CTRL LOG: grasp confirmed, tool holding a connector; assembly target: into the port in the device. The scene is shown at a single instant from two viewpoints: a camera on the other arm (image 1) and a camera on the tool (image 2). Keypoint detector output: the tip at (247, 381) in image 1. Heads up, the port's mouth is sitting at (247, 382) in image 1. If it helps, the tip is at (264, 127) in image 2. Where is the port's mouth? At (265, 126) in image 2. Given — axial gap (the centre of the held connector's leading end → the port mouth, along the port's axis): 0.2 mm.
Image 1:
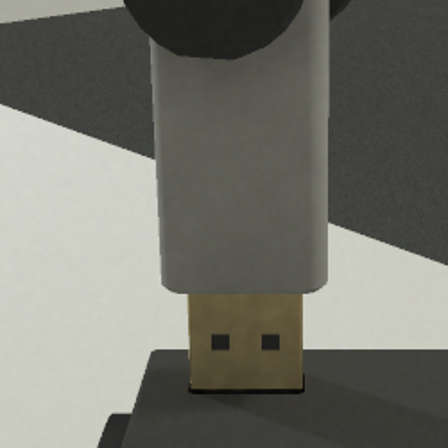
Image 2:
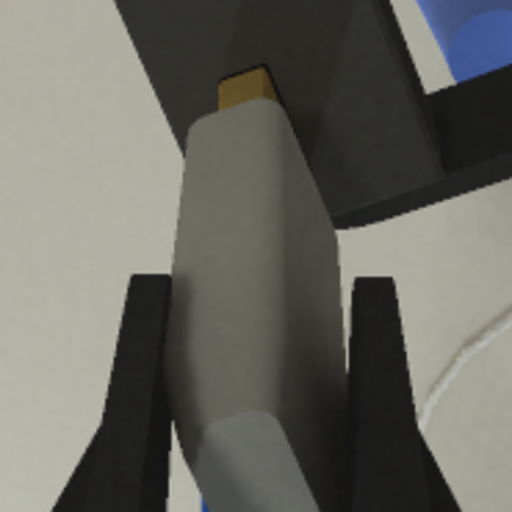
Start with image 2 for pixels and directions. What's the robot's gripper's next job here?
It's lined up and straight, so slide it straight in.
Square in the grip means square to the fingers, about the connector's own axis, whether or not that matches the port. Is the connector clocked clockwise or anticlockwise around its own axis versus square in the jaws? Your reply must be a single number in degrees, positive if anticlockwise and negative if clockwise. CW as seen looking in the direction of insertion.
21.9
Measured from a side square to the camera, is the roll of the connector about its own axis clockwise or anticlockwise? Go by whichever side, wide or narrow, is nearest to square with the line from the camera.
Anticlockwise
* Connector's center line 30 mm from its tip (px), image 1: (242, 111)
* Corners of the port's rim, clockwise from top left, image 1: (191, 371), (304, 371), (304, 393), (187, 393)
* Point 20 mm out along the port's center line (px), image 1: (243, 208)
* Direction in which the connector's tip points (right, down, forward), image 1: [0.00, 0.95, 0.31]
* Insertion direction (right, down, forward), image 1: [0.00, 0.95, 0.31]
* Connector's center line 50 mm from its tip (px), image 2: (258, 464)
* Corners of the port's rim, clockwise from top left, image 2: (217, 79), (266, 62), (313, 173), (264, 189)
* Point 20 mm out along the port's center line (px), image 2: (264, 232)
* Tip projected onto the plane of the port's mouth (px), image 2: (264, 126)
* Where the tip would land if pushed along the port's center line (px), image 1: (247, 382)
